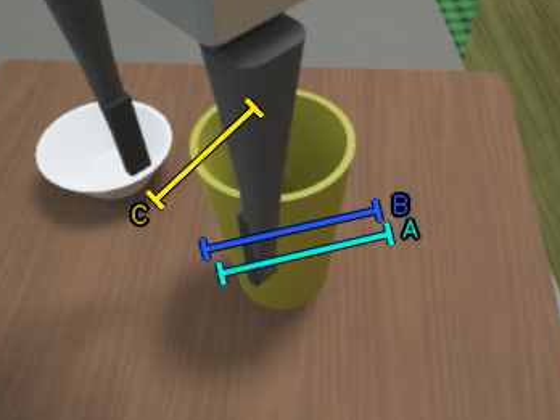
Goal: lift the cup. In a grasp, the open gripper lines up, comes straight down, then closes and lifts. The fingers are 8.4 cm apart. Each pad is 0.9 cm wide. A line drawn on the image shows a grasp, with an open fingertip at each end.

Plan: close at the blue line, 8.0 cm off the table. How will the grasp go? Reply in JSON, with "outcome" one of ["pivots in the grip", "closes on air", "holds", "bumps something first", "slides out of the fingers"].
{"outcome": "slides out of the fingers"}
